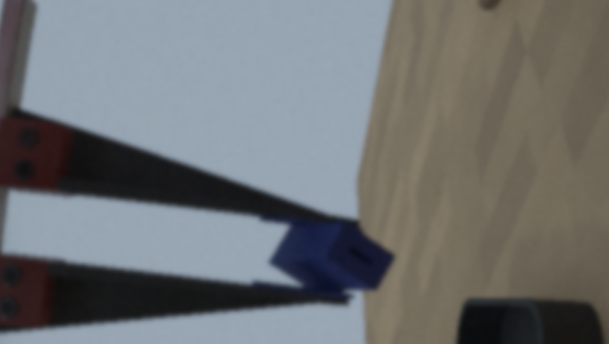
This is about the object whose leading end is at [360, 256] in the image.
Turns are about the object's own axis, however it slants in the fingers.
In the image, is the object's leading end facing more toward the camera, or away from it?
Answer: toward
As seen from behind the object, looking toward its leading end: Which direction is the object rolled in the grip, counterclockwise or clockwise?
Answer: counterclockwise
